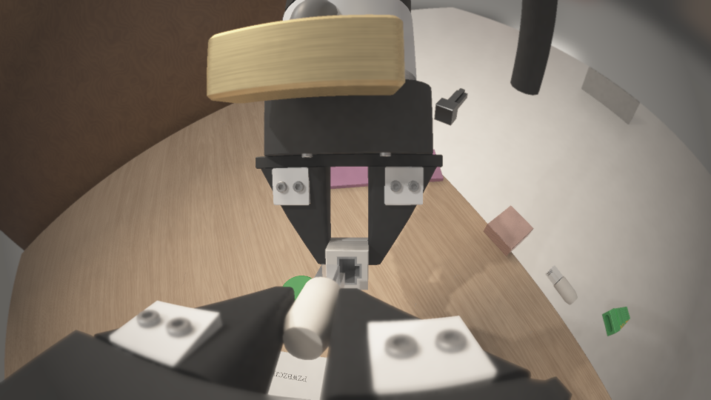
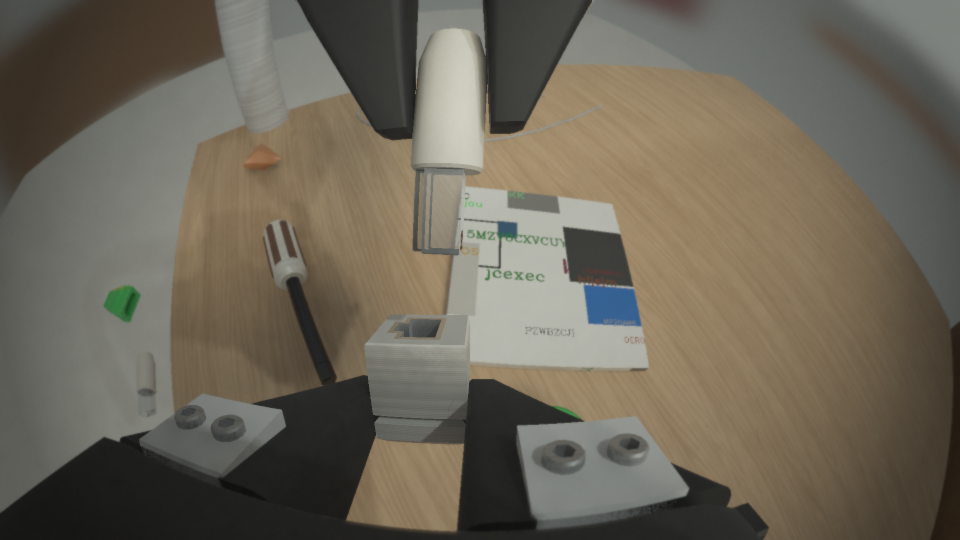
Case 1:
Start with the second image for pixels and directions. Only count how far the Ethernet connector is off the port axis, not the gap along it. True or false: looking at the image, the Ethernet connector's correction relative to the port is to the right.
False
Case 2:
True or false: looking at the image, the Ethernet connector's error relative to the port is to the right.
True
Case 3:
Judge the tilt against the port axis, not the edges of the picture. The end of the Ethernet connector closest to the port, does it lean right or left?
It leans left.
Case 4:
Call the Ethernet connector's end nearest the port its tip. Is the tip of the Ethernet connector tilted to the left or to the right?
The tip is tilted to the left.
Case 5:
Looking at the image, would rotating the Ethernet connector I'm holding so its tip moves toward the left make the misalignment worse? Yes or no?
Yes
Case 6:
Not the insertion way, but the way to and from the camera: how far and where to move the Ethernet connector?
4.5 mm farther from the camera
